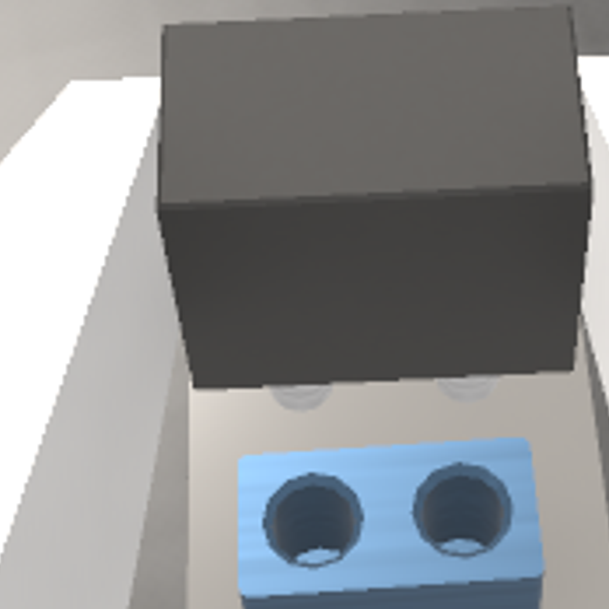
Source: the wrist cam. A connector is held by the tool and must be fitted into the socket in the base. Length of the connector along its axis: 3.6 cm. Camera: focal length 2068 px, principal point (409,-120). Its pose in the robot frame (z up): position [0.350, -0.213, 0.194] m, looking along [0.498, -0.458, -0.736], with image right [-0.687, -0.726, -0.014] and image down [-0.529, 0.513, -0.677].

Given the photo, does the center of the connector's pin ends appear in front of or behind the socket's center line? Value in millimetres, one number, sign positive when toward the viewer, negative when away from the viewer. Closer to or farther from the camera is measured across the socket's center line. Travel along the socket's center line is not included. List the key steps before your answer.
Tip at (384,377), socket at (388,514)
Gap along the axis ≈ 21.7 mm
Pushed straight in, it lands at (390,512)
Its miss has a component of 2.6 px away from the viewer
Scale that way ≈ 11.76 px/mm
Offset = 2.6 / 11.76 = 0.2 mm
Final answer: -0.2
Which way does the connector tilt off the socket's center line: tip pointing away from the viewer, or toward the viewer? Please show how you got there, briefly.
If it were straight, the connector would be seen about 29° from end-on
It's seen about 26° from end-on
Its rear end leans 29 - 26 = 3° toward the viewer, so its tip points away from the viewer
Final answer: Away
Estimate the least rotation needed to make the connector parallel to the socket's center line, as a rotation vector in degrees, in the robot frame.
[2, 2, 0]
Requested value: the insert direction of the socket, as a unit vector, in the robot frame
[0.00, 0.00, -1.00]
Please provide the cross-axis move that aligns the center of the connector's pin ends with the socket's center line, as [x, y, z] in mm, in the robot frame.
[0.0, 0.3, 0.0]
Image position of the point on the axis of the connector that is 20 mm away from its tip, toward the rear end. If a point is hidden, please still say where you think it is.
(377,239)
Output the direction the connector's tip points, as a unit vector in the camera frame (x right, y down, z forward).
[0.01, 0.63, 0.77]
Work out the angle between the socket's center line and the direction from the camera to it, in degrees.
26
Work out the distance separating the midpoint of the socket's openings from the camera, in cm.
17.3 cm
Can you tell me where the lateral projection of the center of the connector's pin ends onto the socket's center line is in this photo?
(381,380)
